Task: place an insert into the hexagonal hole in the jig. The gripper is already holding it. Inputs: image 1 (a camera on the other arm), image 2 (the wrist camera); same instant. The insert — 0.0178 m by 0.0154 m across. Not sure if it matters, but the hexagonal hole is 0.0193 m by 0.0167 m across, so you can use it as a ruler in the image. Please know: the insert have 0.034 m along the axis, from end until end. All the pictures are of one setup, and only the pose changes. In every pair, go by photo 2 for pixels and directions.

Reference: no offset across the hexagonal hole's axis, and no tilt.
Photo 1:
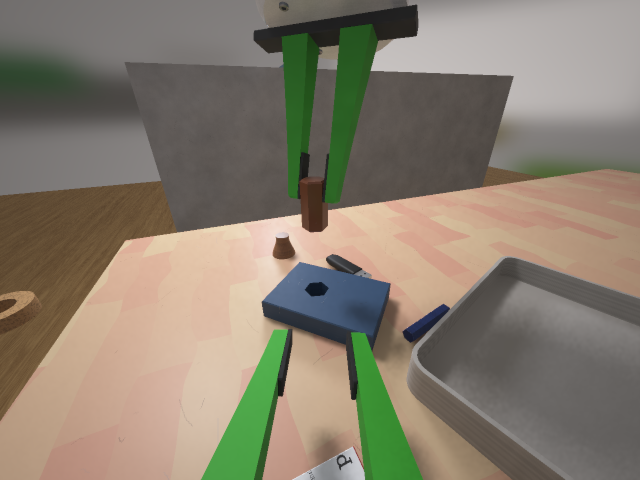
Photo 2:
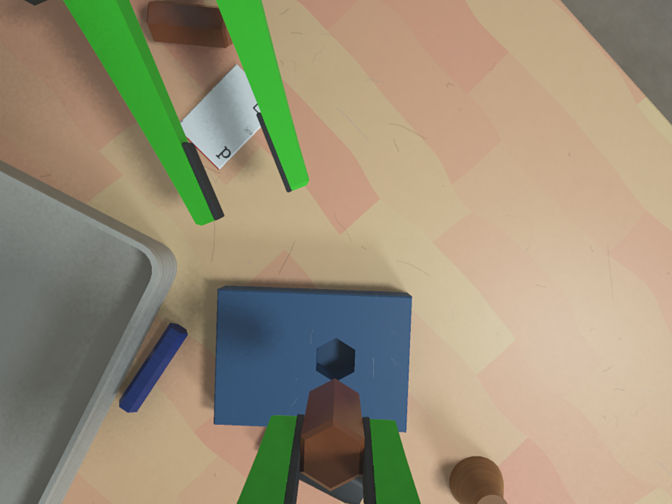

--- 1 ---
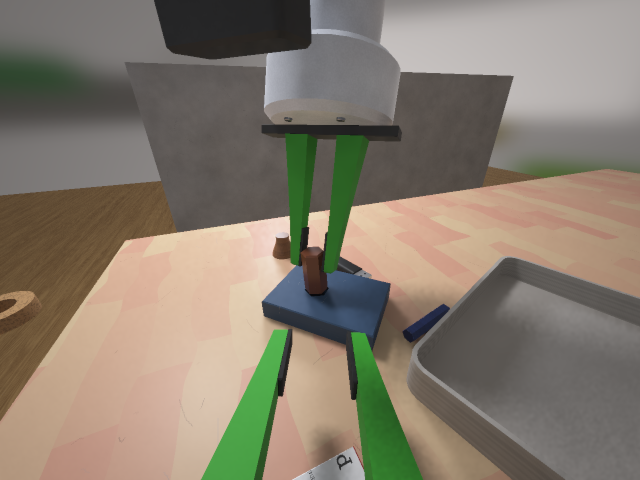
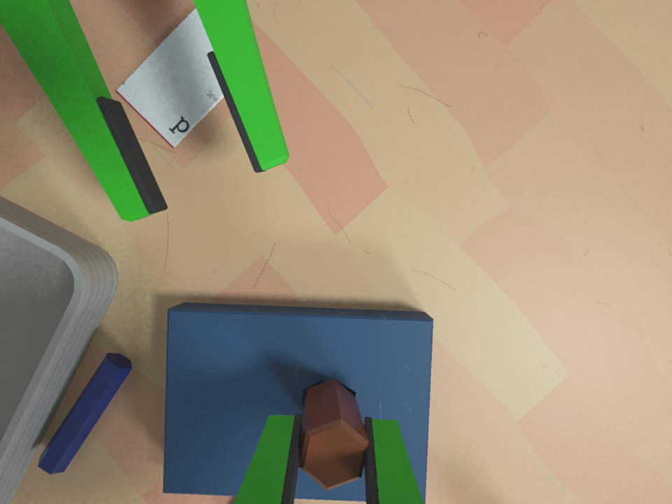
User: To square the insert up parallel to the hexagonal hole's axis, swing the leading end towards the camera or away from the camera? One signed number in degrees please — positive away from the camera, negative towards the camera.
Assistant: -1

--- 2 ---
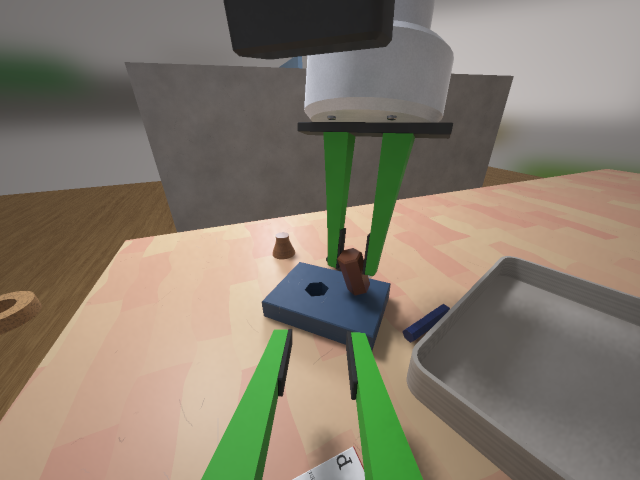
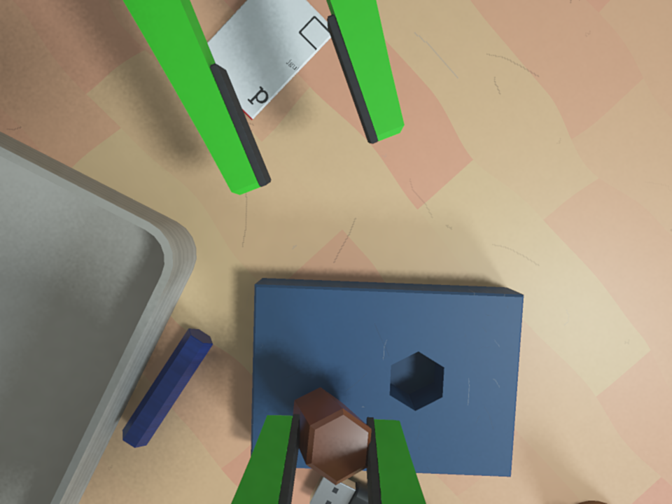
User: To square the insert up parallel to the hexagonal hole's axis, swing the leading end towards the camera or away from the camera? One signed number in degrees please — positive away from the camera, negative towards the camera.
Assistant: -10

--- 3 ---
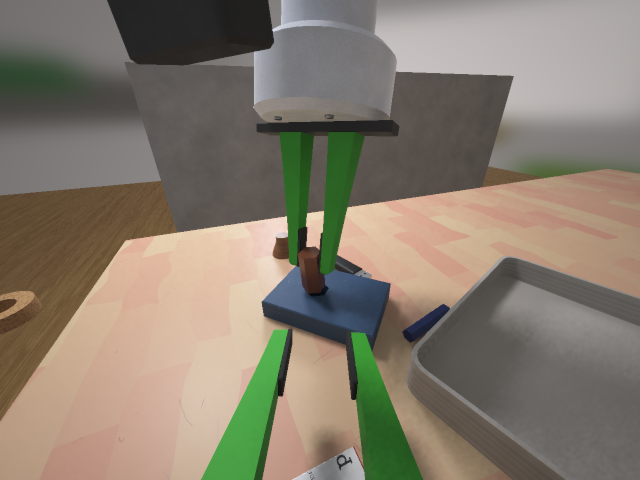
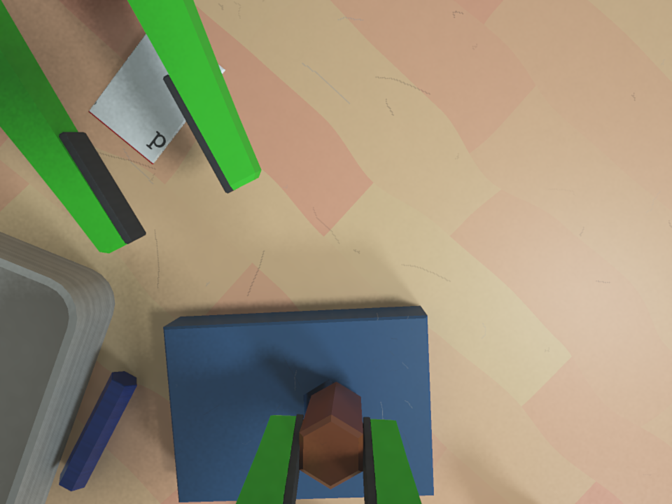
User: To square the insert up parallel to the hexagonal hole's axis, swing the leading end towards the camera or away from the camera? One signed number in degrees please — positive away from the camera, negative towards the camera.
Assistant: -7
